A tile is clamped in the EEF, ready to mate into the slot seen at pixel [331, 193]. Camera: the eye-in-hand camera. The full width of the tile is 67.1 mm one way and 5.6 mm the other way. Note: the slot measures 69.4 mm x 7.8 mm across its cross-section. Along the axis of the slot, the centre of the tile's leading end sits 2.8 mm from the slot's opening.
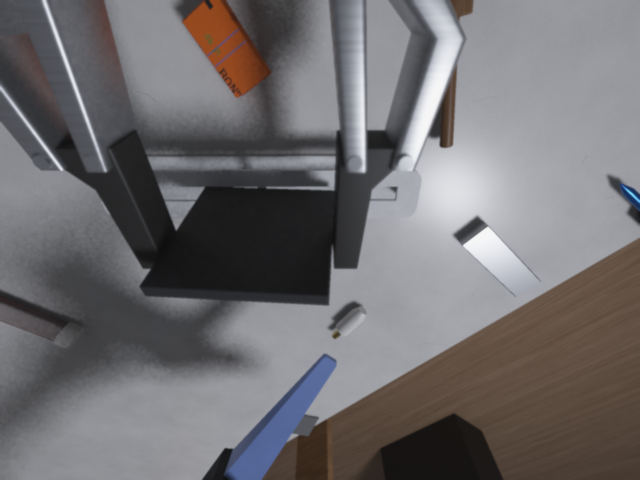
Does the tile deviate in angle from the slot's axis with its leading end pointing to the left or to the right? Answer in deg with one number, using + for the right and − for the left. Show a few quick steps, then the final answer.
Leading end at (270, 192)
50 mm back along its center line: (245, 262)
If it were straight, that would be at (250, 243)
The difference has a component of 4.2 px to the left
At about 2.65 px/mm, that's 4.2 / 2.65 = 1.6 mm
Its back end leans asin(1.6 / 50) = 2° that way, so its leading end points to the right
=> 2
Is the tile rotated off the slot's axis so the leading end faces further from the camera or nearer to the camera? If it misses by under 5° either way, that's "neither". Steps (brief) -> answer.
Leading end at (270, 192)
50 mm back along its center line: (245, 262)
If it were straight, that would be at (250, 243)
The difference has a component of 21.7 px further from the camera
At about 2.15 px/mm, that's 21.7 / 2.15 = 10.1 mm
Its back end leans asin(10.1 / 50) = 12° that way, so its leading end points nearer to the camera
=> Nearer
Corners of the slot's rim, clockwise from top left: (265, 187), (397, 186), (395, 200), (266, 200)
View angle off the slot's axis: 22°
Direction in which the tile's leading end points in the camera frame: [0.07, -0.67, 0.74]
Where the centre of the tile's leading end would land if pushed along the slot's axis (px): (270, 190)
